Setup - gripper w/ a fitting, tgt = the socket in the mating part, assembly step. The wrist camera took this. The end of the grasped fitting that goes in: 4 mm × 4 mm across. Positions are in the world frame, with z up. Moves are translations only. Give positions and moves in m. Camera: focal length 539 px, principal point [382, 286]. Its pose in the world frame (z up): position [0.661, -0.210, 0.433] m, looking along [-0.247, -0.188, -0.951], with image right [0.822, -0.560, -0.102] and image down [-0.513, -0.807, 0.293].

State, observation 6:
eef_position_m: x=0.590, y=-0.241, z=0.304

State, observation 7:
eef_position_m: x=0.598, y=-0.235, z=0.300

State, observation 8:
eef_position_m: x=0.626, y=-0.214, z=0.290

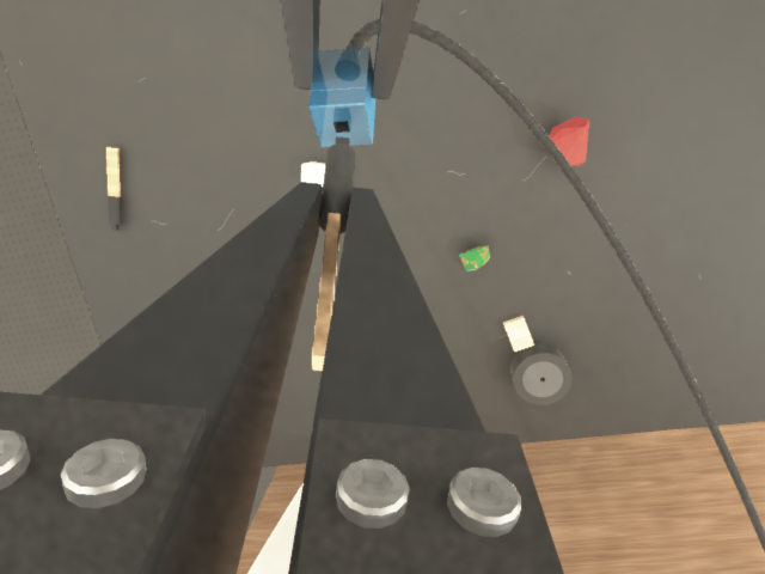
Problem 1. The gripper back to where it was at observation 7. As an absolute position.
x=0.598, y=-0.235, z=0.300
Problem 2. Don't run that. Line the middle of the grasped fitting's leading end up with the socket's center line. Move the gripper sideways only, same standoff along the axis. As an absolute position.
x=0.627, y=-0.213, z=0.291
